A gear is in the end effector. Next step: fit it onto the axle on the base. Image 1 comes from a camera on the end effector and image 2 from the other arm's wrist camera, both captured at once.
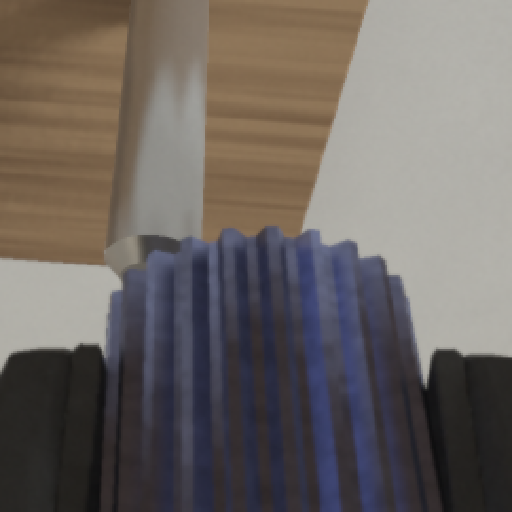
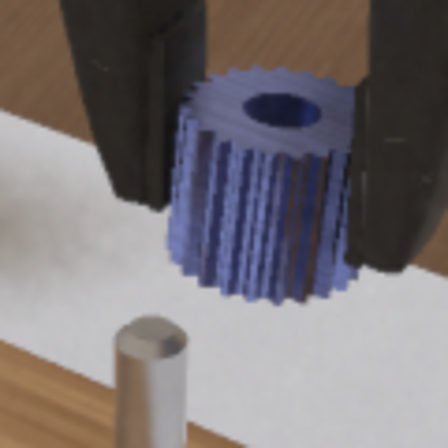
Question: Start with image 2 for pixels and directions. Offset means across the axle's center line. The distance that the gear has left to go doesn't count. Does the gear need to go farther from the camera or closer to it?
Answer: Closer to the camera, by 5 mm.
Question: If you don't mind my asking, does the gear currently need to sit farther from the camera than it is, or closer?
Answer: closer
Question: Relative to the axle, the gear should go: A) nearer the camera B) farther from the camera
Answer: A
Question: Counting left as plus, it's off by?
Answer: -13 mm
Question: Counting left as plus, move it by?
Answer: 13 mm
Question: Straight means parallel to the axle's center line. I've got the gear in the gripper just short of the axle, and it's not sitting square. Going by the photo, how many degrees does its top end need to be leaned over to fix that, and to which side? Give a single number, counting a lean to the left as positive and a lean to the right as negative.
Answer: 4°
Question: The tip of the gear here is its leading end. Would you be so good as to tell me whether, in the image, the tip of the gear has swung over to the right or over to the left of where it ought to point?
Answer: It has swung 4° over to the left.
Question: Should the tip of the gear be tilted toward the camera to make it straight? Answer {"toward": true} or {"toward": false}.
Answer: {"toward": false}
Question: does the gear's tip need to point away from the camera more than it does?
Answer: yes
